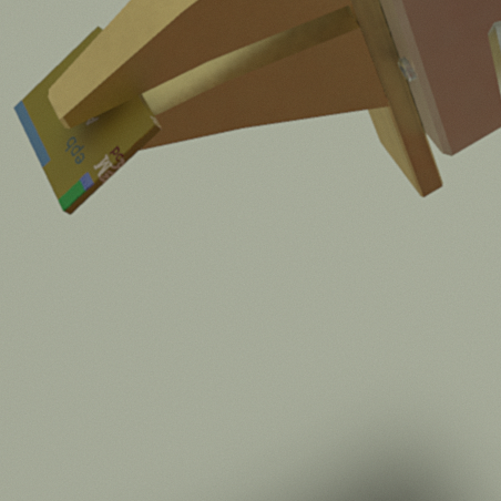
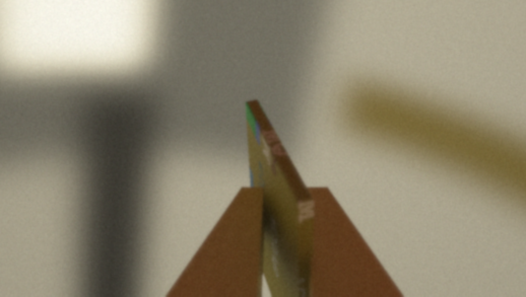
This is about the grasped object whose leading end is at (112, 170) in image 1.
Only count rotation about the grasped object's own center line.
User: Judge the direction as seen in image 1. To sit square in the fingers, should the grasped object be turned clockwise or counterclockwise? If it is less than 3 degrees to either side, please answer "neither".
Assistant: Clockwise
